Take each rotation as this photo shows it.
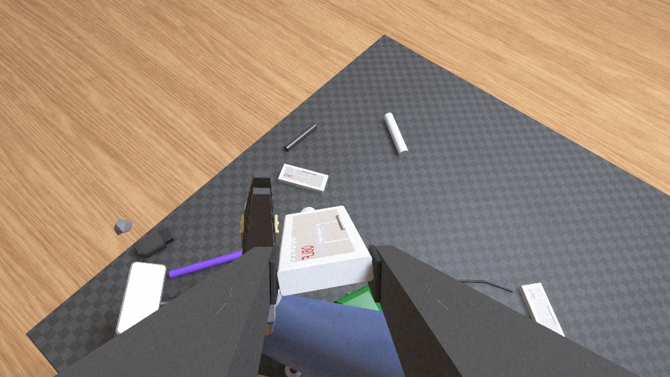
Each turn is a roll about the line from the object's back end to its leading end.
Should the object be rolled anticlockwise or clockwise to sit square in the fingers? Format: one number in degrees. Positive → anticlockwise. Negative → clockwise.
-9.0

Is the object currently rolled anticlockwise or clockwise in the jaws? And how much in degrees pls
anticlockwise, 9.0°
